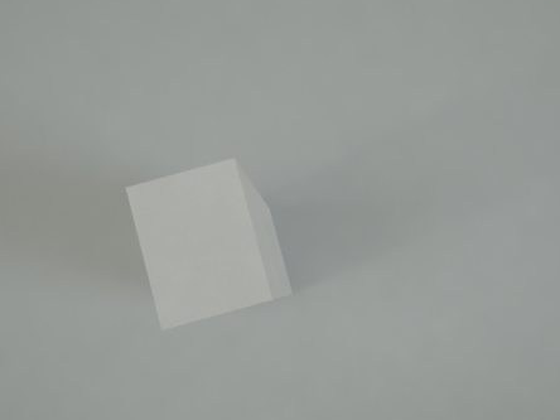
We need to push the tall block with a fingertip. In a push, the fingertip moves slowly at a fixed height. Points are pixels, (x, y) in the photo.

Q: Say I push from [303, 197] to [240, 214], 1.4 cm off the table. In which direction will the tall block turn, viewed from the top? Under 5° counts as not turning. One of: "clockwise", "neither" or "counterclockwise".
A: counterclockwise
